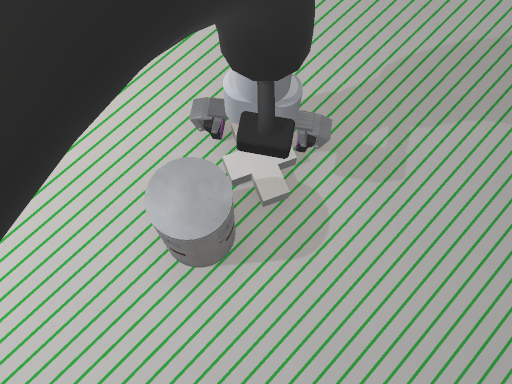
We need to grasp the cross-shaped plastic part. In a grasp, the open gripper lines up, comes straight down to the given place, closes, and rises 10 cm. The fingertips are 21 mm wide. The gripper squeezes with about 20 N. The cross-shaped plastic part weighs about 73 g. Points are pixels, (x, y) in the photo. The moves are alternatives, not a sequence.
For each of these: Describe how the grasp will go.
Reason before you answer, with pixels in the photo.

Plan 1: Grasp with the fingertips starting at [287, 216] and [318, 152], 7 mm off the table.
Way in: clear.
The fingers overlap it by 13 mm from their tips.
They only catch its edge, so the first finger pushes it aside.
Answer: A finger catches its edge, and pushes it aside.

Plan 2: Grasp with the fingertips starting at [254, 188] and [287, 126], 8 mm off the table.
Way in: a finger hits the cross-shaped plastic part at [262, 188].
Answer: A finger hits the cross-shaped plastic part on the way in.

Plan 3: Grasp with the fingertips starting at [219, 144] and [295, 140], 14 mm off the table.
Way in: clear.
The fingers overlap it by 5 mm from their tips.
Width at the pads: 61 mm
Once gripped, the pads press on it about 15° from head-on.
Weight: about 73 g
Center of mass: [259, 160], 18 mm horizontally from the middle of where it's gripped
The pads can hold that.
Answer: It's held firmly, and lifts cleanly.

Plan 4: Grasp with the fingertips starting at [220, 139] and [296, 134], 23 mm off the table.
Way in: clear.
Between the pads: nothing. They close 4 mm short of it.
Answer: The fingers miss it, and close on air.

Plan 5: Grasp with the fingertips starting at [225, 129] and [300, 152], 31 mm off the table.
Way in: clear.
Between the pads: nothing. They close 11 mm short of it.
Answer: The fingers miss it, and close on air.

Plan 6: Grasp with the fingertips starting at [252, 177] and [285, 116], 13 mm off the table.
Way in: a finger hits the cross-shaped plastic part at [249, 174].
Answer: A finger hits the cross-shaped plastic part on the way in.
